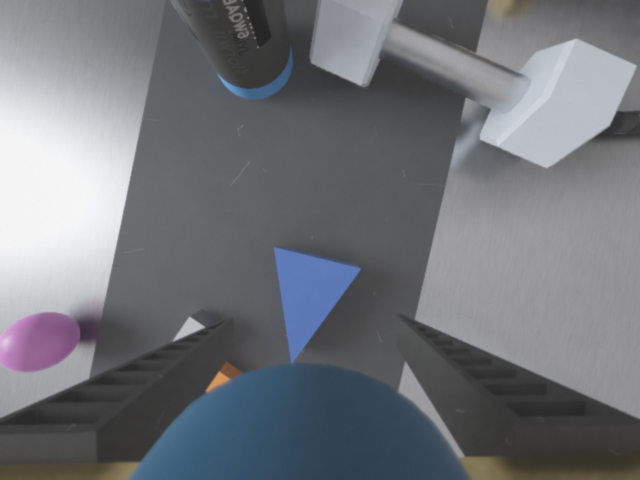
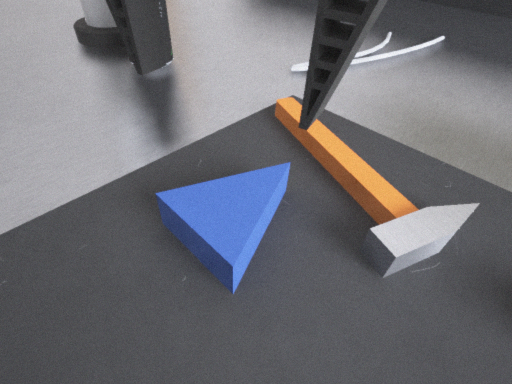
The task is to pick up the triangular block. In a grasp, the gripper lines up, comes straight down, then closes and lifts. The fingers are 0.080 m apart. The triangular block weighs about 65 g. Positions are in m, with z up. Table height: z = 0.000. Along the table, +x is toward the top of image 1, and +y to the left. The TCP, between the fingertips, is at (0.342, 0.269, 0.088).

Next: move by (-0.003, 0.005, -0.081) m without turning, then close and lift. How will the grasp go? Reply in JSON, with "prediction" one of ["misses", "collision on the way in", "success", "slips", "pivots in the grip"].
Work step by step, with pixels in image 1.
Open fingertips: (262, 297) and (360, 296)
Their height above the table: 0.007 m
Way in: clear.
The fingers overlap it by 0.019 m from their tips.
Width at the pads: 0.046 m
Once gripped, the pads press on it about 20° from head-on.
Weight: about 65 g
Center of mass: (309, 289), 0.008 m horizontally from the middle of where it's gripped
The pads can hold that.
Answer: {"prediction": "success"}
